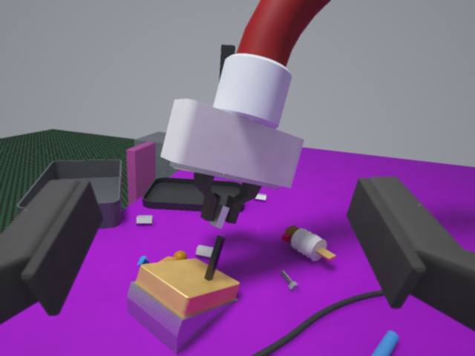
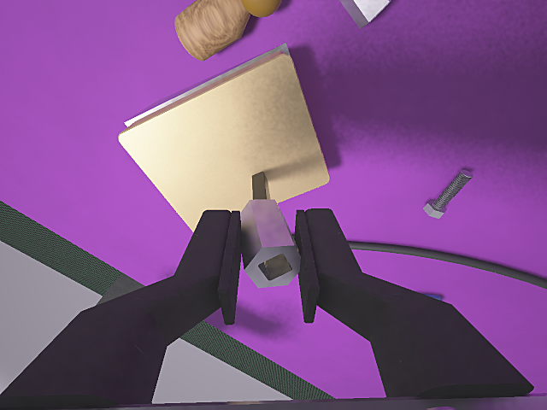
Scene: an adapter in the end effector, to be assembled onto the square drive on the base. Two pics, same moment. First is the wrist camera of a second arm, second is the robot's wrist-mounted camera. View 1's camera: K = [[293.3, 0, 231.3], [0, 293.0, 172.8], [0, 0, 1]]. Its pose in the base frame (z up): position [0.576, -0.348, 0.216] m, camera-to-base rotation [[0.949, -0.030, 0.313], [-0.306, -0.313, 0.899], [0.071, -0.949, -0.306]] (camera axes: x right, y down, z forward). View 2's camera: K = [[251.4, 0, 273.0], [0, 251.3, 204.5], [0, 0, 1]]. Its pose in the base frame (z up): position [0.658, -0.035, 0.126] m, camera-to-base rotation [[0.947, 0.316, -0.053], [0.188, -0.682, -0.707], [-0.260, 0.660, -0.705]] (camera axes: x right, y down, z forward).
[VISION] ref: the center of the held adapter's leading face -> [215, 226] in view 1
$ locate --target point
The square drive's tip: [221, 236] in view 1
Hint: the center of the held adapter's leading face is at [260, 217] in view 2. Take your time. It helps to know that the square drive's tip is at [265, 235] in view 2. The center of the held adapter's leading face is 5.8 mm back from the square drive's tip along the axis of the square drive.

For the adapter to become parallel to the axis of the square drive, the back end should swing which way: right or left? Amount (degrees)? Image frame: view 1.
Left, 4 degrees
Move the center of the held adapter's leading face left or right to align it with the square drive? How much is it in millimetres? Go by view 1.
Right, 8.4 mm
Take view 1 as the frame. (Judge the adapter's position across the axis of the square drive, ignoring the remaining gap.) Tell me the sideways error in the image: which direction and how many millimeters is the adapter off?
Left, 8.4 mm
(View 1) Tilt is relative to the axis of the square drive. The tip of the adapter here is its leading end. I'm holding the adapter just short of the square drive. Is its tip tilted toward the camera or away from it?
Toward the camera.
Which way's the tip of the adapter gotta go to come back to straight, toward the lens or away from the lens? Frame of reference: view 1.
Away
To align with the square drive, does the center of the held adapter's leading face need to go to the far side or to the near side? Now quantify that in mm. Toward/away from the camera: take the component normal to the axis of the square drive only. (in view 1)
Near side, 9.6 mm
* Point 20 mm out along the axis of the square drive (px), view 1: [227, 216]
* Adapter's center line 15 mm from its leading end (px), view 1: [221, 212]
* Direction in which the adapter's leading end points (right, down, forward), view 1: [-0.36, 0.93, -0.11]
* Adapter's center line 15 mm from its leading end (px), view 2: [269, 248]
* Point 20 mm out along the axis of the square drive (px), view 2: [269, 279]
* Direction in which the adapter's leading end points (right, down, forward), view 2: [-0.21, -0.51, 0.83]
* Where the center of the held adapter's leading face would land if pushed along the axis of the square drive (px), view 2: [259, 206]
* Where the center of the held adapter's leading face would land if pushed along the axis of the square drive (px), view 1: [213, 231]
